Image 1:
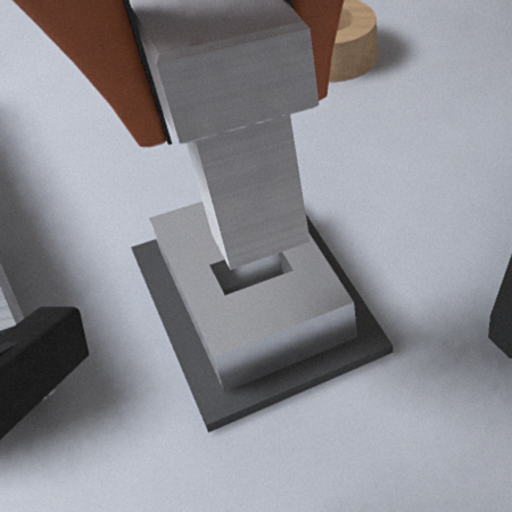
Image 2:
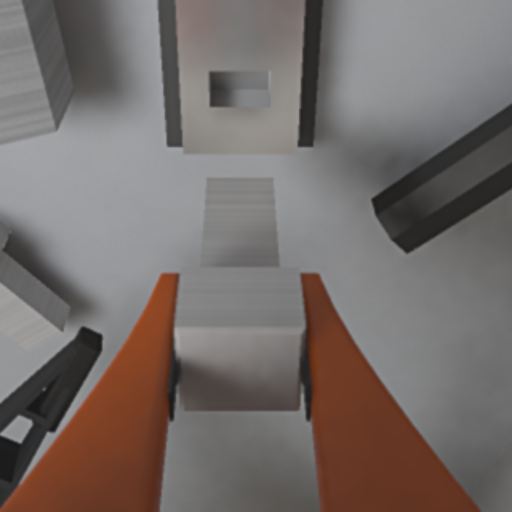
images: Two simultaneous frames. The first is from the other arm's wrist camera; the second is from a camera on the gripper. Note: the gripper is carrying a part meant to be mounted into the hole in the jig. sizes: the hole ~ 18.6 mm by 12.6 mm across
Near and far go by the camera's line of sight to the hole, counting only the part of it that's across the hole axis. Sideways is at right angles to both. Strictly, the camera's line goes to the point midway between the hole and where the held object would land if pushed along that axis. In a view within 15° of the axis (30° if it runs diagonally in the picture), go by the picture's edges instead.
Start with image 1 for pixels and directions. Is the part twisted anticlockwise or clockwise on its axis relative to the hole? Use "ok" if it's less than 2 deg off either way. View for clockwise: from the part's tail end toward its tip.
ok
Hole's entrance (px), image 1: (251, 267)
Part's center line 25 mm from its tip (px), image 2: (240, 261)
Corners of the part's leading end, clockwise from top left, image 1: (212, 235), (289, 210), (310, 242), (230, 269)
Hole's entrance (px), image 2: (239, 89)
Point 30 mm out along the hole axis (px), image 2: (239, 147)
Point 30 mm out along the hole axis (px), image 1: (230, 180)
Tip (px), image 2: (240, 195)
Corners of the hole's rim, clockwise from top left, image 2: (208, 71), (270, 71), (269, 107), (209, 107)
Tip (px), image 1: (261, 238)
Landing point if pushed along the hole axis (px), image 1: (277, 314)
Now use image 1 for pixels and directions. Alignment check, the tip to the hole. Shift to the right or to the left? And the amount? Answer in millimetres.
3.8 mm left
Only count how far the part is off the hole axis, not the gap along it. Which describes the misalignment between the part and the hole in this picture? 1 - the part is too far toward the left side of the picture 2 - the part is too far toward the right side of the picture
2
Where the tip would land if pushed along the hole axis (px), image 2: (240, 140)
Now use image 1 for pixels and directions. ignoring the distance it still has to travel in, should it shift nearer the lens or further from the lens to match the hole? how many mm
further from the lens, 18.5 mm
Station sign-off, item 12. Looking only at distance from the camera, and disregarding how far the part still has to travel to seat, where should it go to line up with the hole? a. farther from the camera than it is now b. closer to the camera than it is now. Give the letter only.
a
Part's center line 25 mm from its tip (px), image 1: (241, 149)
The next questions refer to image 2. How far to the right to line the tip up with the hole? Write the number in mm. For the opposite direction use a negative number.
-0.1
